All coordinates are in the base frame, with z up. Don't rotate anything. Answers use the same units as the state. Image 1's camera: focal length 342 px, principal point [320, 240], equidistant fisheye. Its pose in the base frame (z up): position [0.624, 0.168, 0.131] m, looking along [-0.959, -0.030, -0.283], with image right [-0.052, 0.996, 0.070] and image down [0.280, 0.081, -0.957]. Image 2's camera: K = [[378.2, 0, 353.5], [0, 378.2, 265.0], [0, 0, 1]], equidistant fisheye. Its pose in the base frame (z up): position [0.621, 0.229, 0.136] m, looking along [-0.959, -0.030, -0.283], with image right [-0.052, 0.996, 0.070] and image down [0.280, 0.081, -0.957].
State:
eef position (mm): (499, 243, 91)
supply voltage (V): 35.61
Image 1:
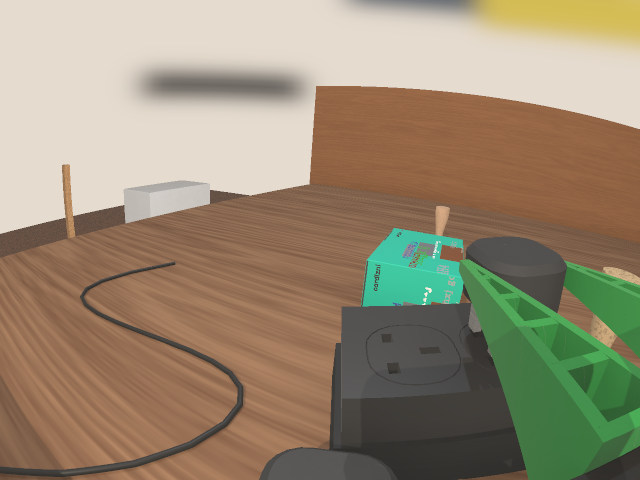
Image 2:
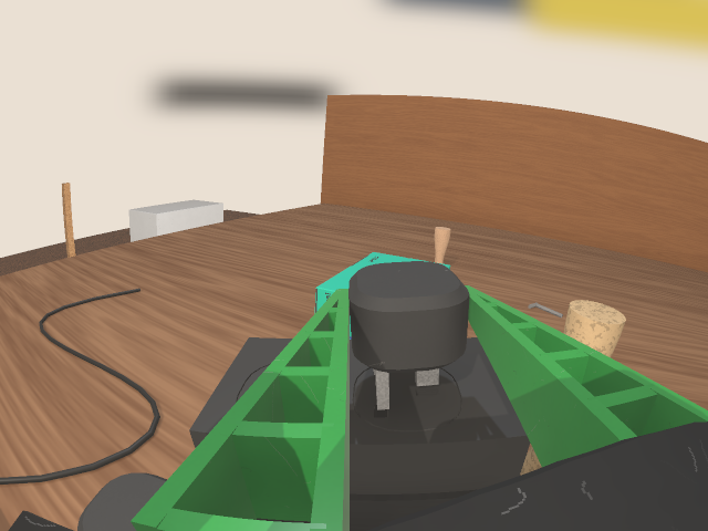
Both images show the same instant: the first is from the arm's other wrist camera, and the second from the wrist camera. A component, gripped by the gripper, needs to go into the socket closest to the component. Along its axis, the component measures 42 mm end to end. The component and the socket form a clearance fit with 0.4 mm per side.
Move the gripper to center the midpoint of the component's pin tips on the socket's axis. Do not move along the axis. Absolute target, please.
(501, 243, 91)
